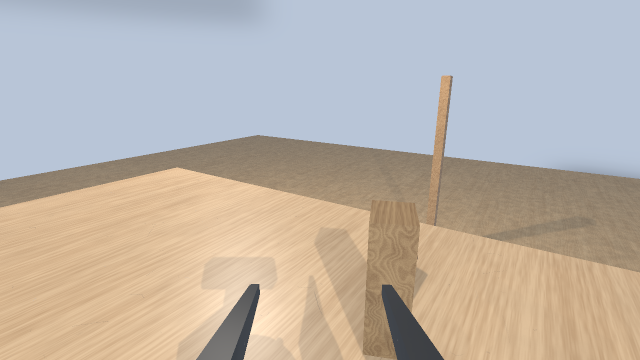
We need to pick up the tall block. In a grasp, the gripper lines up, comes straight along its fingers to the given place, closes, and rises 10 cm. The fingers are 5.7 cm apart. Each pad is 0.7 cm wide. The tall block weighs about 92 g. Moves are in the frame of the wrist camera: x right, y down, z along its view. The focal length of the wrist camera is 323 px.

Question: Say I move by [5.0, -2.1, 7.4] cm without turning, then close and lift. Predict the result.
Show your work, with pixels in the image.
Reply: Open fingertips: [351, 223] and [433, 223]
Their height above the table: 10.3 cm
Way in: clear.
The fingers overlap it by 1.7 cm from their tips.
Width at the pads: 3.4 cm
Once gripped, the pads press on it about 5° from head-on.
Weight: about 92 g
Center of mass: [388, 278]
The pads can hold that.
Answer: It's held firmly, and lifts cleanly.
